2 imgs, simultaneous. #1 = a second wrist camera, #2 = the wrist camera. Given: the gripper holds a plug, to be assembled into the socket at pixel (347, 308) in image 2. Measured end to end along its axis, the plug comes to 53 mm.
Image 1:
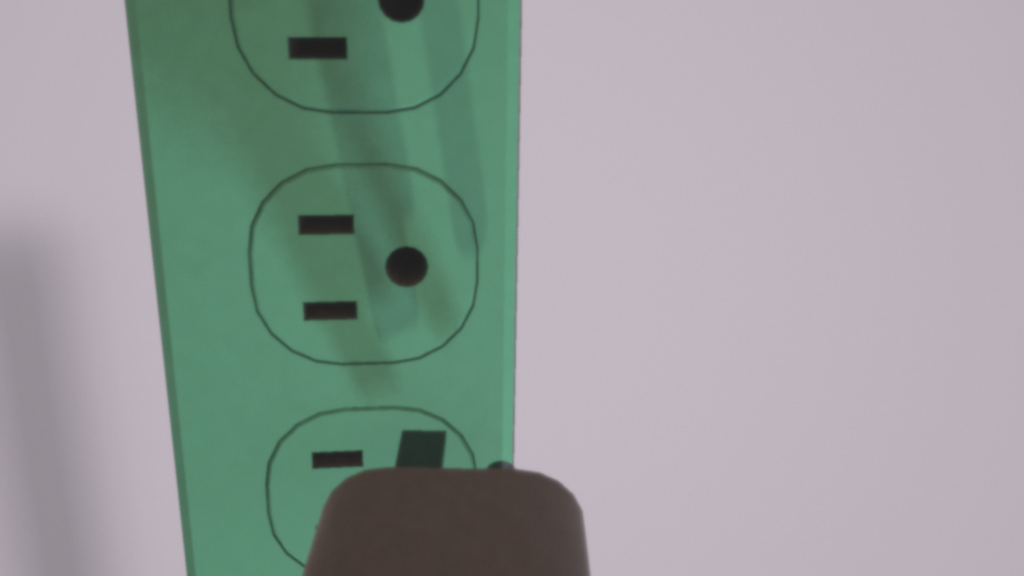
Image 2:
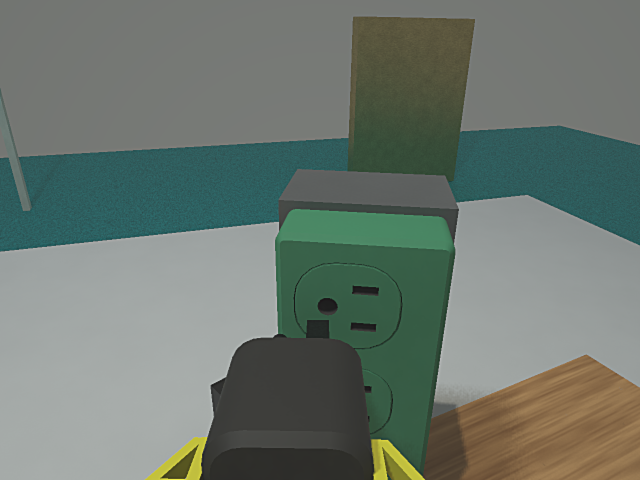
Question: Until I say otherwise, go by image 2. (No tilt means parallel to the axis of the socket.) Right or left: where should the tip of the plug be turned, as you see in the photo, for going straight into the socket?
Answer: right
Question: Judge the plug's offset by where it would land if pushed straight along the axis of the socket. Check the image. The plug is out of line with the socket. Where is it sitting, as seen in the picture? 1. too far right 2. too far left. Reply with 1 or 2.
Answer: 2
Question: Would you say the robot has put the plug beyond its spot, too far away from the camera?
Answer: Yes
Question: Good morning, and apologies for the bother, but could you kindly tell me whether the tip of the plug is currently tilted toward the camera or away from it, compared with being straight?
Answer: Away
